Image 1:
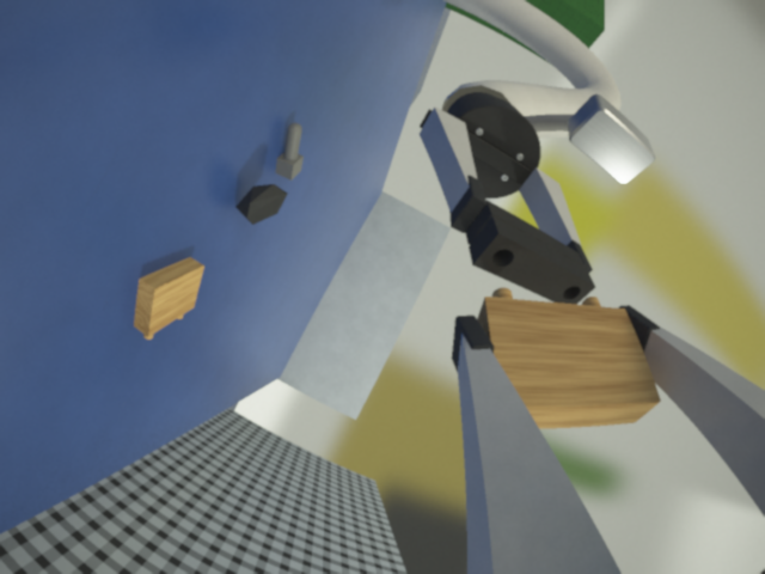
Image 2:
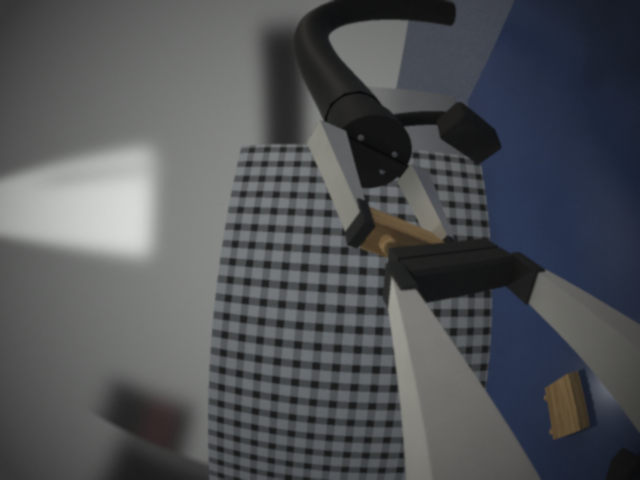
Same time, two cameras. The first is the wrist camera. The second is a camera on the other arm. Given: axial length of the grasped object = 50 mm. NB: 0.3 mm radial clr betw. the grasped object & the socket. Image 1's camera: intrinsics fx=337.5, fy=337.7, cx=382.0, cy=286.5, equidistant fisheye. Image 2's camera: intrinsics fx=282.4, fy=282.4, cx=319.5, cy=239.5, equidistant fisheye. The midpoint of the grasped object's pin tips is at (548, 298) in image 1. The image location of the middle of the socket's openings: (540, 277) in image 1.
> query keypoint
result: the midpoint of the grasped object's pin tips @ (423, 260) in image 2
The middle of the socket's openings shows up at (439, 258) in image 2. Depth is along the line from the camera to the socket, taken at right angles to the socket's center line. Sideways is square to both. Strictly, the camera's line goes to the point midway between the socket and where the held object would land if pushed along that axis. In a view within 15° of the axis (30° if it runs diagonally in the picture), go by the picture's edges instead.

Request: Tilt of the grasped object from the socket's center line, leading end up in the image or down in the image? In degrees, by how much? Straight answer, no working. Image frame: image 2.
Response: Down, 2°
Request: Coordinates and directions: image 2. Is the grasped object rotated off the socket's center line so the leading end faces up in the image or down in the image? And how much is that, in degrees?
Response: Down, 2°
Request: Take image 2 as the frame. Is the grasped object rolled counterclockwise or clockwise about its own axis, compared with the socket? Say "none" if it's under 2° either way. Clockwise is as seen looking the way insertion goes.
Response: Counterclockwise
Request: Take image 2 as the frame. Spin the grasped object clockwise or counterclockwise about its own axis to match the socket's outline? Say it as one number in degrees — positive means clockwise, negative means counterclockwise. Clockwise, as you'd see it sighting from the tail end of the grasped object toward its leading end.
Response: 23
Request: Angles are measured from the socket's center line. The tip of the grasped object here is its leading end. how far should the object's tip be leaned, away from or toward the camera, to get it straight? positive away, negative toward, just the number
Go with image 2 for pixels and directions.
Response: +3°
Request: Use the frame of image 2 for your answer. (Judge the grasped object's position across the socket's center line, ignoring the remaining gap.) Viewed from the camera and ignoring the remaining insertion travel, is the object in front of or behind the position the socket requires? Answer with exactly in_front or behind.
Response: in_front
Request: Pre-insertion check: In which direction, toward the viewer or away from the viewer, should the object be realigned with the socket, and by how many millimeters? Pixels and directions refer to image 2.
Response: Away from the viewer, 1.9 mm
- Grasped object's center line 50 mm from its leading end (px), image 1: (579, 416)
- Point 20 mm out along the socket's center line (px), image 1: (555, 316)
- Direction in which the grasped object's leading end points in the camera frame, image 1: [0.10, -0.69, 0.71]
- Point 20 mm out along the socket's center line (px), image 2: (421, 242)
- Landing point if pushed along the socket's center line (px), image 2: (429, 266)
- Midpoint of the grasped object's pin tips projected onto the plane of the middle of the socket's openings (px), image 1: (544, 287)
